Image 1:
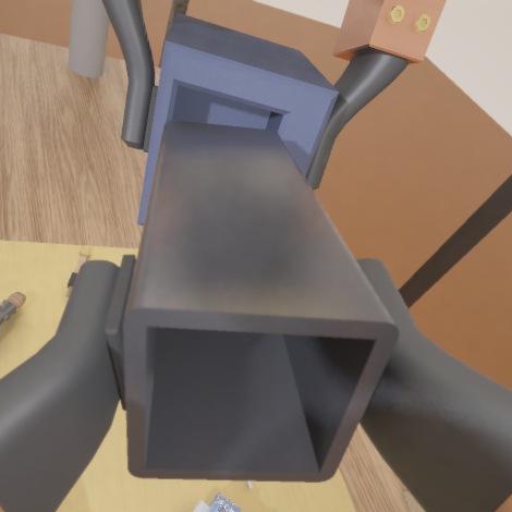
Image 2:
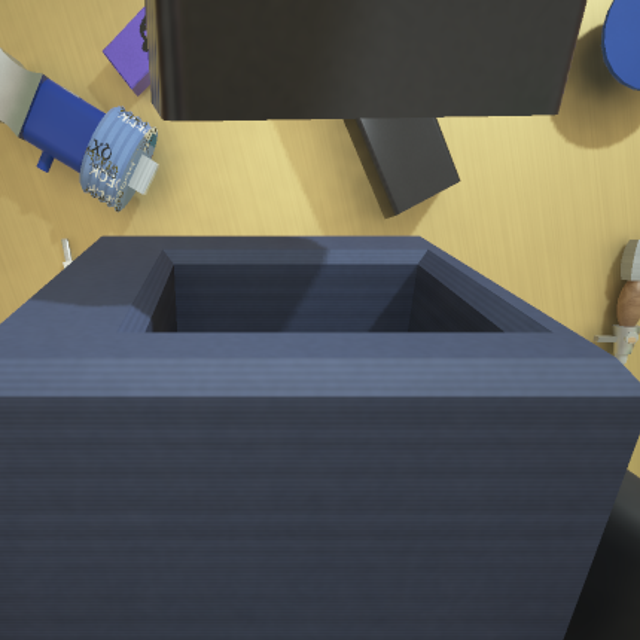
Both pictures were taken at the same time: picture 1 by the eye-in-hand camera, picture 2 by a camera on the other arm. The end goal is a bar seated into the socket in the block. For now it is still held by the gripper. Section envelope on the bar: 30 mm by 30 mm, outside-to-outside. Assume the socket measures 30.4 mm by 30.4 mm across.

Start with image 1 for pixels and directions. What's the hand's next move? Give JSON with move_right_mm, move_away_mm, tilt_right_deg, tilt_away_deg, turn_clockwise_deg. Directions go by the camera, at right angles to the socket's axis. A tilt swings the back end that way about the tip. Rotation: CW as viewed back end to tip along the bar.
{"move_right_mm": 0.9, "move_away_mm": -2.0, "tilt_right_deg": -1, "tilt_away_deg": 3, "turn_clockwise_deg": 8}
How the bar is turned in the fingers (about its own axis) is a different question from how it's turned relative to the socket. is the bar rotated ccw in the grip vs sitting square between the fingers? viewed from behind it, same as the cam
no
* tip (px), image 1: (217, 183)
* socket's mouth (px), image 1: (218, 156)
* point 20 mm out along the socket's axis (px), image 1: (220, 183)
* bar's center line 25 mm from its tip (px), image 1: (222, 222)
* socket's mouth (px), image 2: (310, 280)
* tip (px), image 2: (319, 107)
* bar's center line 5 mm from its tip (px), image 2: (324, 41)
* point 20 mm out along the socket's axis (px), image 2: (324, 42)
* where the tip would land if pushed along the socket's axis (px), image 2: (309, 276)
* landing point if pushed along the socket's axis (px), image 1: (215, 163)
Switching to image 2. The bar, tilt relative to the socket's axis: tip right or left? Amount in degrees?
0 deg
